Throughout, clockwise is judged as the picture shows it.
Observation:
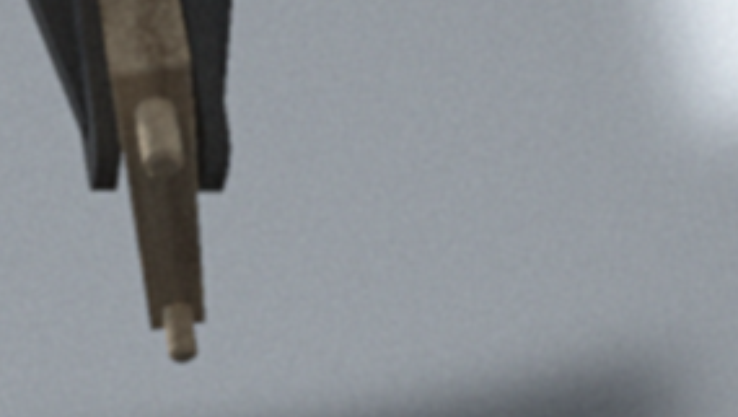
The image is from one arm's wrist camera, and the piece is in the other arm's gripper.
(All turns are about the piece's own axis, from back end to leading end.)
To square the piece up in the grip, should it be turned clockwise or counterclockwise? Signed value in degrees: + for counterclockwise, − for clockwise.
-13.8
